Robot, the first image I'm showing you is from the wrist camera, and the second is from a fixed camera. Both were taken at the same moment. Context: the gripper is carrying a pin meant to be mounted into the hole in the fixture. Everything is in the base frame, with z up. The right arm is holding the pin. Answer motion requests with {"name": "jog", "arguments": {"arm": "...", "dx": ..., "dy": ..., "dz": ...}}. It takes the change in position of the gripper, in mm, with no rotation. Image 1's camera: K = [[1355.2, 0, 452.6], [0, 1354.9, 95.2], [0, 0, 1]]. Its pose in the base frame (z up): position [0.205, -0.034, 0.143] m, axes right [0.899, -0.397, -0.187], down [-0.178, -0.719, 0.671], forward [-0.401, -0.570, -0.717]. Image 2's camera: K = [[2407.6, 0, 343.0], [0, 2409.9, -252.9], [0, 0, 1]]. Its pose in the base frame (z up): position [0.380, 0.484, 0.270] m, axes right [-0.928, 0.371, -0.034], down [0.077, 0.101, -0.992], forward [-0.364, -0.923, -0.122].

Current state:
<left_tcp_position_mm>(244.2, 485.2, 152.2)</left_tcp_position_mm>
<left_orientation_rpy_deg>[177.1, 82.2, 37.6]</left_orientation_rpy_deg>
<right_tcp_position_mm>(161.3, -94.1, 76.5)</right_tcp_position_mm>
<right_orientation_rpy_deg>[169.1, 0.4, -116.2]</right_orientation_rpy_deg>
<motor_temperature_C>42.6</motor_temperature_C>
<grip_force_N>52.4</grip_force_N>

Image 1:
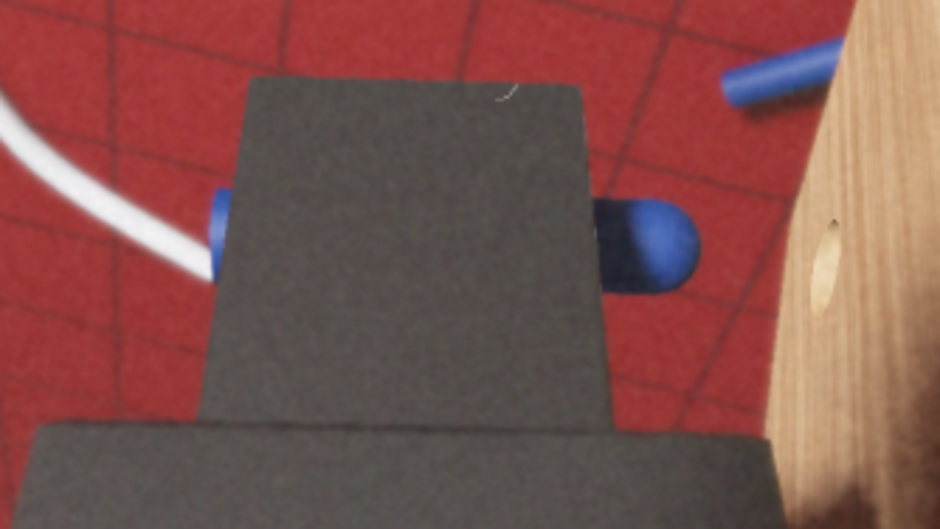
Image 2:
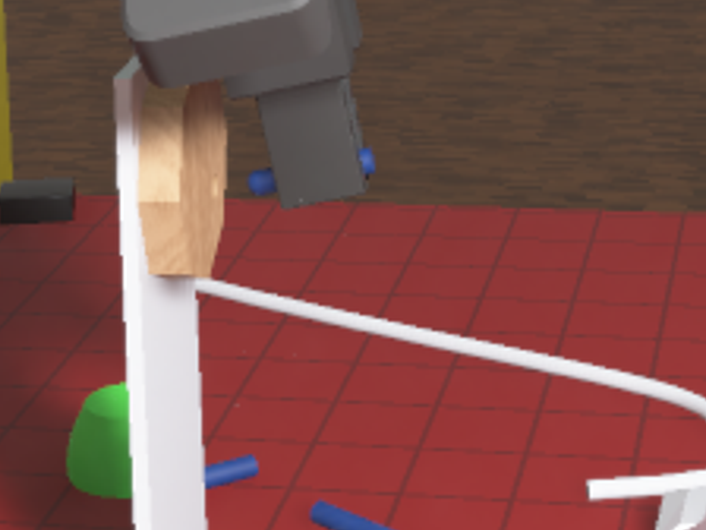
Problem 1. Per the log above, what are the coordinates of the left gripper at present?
(244.2, 485.2, 152.2)
